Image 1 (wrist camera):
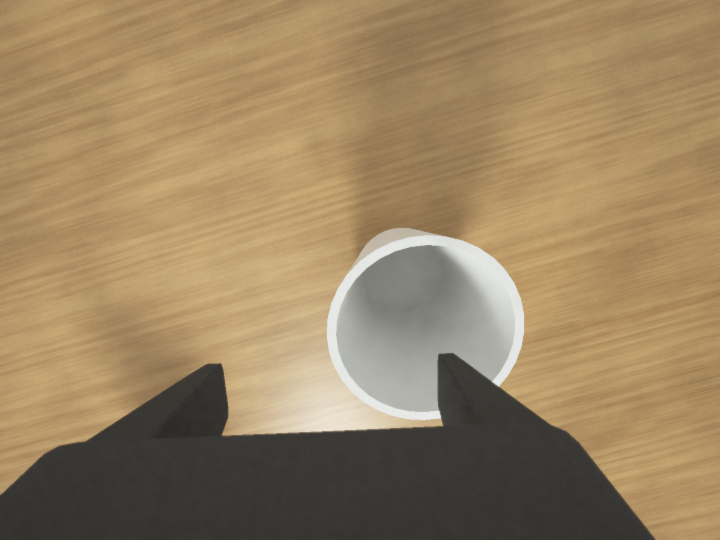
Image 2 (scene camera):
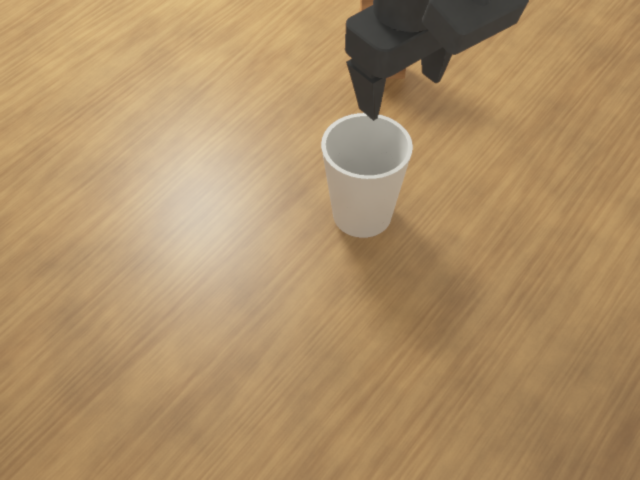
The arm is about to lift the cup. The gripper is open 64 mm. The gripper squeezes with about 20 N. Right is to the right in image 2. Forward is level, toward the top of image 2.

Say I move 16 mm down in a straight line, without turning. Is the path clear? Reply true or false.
true
